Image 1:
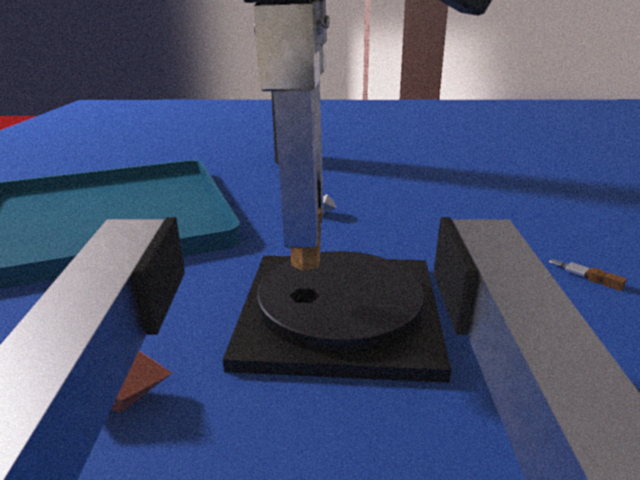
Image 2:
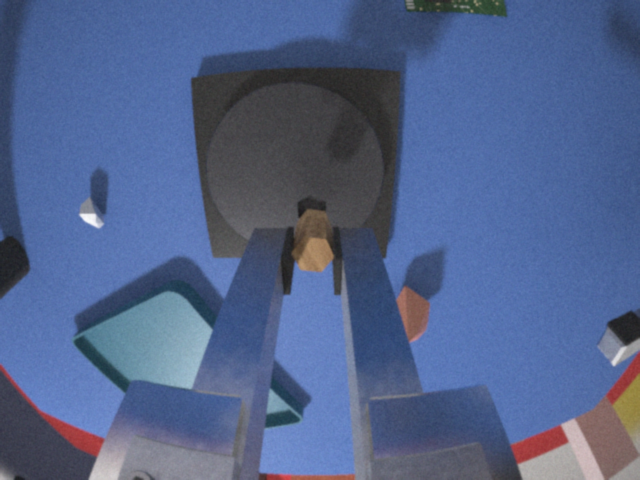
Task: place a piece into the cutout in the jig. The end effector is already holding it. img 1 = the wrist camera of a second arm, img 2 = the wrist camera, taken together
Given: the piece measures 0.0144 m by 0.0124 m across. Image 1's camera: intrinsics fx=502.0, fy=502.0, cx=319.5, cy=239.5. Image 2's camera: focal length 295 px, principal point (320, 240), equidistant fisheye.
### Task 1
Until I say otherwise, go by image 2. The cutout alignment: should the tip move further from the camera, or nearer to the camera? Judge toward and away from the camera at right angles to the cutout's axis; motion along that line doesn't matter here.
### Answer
further

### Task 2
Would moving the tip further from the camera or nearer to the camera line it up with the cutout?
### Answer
further

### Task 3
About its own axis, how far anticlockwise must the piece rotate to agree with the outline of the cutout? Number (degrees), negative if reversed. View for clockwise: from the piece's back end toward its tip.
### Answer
-23

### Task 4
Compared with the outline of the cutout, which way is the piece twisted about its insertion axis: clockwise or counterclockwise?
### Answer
It's twisted counterclockwise.
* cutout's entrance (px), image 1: (304, 295)
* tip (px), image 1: (305, 263)
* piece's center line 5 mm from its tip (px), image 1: (305, 254)
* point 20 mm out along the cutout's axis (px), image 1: (303, 260)
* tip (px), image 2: (314, 224)
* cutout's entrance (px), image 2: (311, 209)
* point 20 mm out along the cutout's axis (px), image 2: (310, 227)
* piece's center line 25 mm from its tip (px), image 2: (313, 251)
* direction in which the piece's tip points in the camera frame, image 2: [0.00, -0.42, 0.91]
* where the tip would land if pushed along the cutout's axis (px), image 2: (315, 207)
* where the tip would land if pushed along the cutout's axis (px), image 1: (306, 297)
